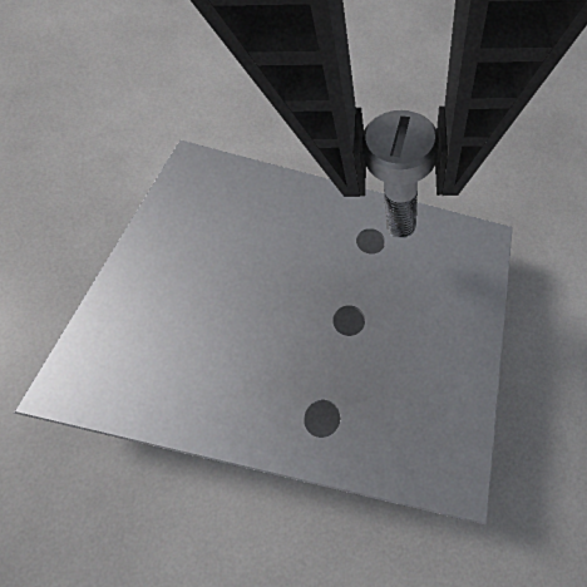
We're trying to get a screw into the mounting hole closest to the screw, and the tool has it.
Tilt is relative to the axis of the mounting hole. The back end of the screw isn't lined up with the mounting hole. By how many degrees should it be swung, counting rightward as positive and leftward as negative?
+9.2°

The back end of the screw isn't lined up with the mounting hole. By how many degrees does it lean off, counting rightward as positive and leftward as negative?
-9.2°

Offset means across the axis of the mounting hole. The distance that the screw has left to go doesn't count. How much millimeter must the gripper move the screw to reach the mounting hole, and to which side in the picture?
7.3 mm to the left

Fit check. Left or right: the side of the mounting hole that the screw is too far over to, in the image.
Right

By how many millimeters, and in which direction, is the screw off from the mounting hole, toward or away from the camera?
4.6 mm toward the camera

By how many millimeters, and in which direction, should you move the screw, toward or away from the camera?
4.6 mm away from the camera

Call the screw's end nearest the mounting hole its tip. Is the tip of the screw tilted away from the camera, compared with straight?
Yes

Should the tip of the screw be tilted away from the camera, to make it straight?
No
